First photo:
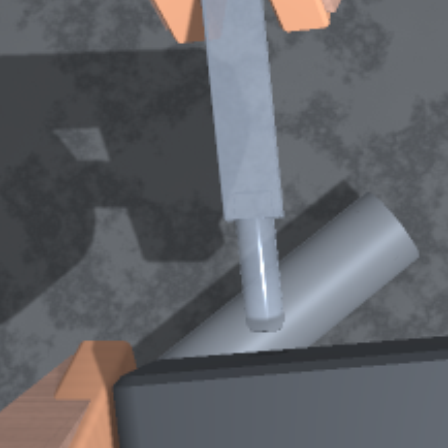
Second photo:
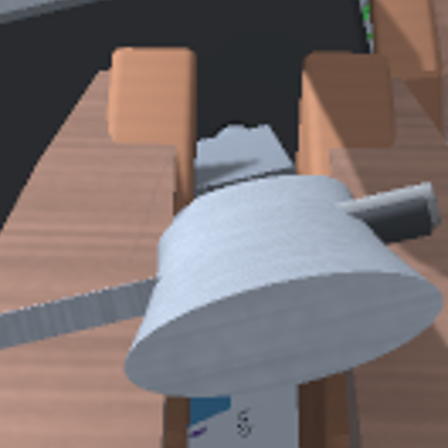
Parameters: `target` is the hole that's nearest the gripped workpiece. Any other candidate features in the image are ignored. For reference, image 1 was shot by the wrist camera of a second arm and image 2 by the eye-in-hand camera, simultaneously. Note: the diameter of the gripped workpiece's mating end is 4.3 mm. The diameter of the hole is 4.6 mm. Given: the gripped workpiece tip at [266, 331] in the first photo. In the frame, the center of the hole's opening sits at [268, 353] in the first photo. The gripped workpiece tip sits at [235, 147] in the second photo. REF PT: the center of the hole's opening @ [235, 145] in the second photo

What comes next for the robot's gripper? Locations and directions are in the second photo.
It's lined up and straight, so push it straight in.
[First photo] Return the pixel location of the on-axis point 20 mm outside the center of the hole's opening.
[250, 178]
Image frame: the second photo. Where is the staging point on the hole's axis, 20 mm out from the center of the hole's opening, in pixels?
[239, 162]
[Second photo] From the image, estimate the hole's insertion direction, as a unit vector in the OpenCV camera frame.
[-0.01, -0.07, 1.00]
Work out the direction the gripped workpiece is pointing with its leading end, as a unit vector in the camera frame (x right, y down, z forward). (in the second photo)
[-0.01, -0.07, 1.00]
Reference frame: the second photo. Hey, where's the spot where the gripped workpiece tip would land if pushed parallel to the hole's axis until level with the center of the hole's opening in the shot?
[235, 145]
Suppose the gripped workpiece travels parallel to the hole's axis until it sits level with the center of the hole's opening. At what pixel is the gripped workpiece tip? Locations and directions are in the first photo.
[268, 353]
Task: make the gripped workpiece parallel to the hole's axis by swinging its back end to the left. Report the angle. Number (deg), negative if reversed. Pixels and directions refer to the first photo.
0
